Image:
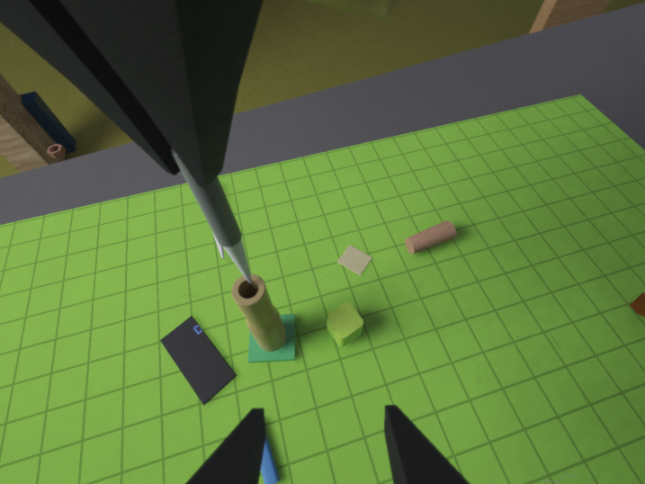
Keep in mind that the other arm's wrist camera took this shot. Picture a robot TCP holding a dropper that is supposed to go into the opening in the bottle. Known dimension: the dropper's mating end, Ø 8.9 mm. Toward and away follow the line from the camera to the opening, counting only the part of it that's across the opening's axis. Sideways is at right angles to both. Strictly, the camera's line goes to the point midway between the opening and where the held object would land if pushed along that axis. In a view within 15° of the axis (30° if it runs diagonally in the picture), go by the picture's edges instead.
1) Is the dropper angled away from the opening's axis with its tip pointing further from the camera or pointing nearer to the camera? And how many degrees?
9° nearer
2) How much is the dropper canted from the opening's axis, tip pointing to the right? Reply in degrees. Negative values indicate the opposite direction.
0
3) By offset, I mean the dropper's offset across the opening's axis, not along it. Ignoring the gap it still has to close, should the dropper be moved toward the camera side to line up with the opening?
Yes
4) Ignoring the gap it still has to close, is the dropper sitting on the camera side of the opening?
No
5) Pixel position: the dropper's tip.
[250, 281]
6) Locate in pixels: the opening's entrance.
[248, 288]
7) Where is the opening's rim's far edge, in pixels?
[244, 280]
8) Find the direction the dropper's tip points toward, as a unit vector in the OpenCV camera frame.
[0.09, 0.65, 0.75]
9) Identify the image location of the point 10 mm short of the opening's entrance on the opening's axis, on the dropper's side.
[244, 280]
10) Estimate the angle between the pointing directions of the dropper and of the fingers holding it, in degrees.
9
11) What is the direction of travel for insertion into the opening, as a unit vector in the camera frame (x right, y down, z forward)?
[0.02, 0.55, 0.83]
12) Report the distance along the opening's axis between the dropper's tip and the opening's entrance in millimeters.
2.1 mm
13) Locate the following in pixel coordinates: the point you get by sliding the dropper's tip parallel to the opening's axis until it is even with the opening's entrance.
[251, 283]
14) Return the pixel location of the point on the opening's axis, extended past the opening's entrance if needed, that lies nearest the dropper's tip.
[247, 287]
